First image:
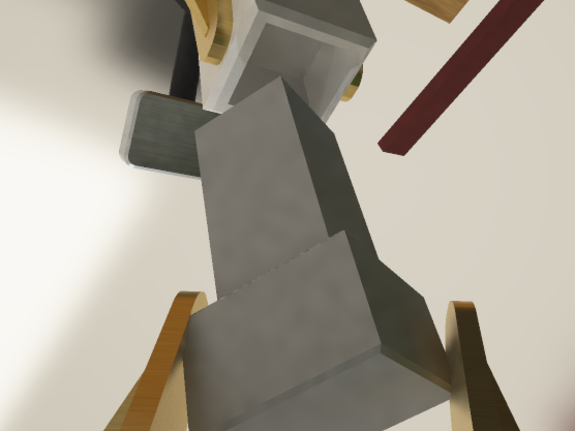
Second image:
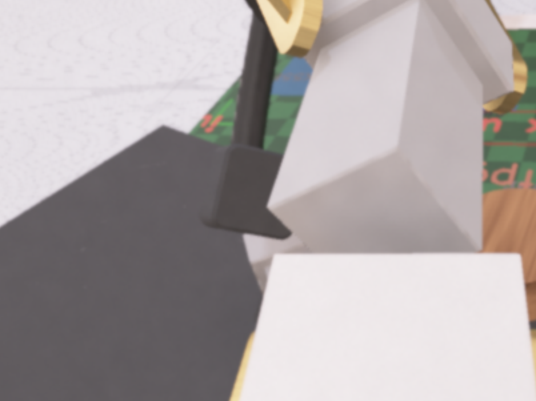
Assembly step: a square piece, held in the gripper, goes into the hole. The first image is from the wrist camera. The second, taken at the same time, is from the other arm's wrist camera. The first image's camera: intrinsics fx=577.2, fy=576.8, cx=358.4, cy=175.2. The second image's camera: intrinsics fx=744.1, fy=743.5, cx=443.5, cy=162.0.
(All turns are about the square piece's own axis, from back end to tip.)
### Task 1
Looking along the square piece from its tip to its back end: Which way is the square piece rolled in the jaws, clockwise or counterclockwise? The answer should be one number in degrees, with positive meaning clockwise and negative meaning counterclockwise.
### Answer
30
